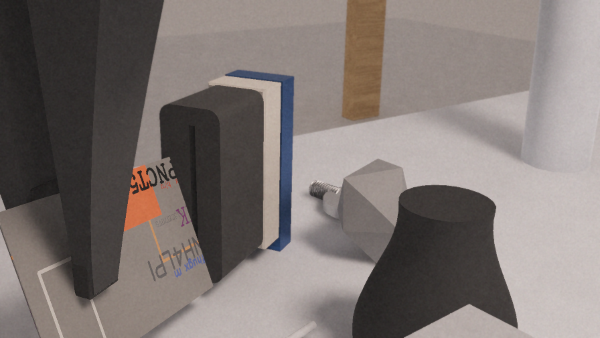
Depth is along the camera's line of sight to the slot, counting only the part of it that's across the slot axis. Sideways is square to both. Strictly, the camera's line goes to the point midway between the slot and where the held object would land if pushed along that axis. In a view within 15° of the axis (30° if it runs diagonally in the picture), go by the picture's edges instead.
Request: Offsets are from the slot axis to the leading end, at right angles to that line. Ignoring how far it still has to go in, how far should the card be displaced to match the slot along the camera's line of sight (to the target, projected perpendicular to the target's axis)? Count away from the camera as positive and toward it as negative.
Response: -6 mm
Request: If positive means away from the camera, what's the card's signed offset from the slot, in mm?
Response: +6 mm
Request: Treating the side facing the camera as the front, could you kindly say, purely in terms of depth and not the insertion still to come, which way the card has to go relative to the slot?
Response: Toward the front
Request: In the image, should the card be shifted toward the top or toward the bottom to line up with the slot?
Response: Toward the top
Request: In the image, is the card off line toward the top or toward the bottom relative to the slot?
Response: Toward the bottom
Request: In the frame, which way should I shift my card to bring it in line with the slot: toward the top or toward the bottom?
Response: top
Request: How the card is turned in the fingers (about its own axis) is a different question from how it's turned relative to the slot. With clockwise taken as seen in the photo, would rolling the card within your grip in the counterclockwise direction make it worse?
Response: Yes
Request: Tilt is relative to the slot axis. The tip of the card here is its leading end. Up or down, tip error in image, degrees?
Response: Down 4.7°
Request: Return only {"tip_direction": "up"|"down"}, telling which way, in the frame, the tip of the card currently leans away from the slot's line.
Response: {"tip_direction": "down"}
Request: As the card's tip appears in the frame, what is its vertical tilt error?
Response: Tip tilted down
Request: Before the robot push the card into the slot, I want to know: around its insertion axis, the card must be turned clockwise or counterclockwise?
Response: Clockwise
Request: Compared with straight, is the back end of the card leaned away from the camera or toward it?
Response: Toward the camera
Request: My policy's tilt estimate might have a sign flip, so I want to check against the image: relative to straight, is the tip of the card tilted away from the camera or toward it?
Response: The tip is tilted away from the camera.
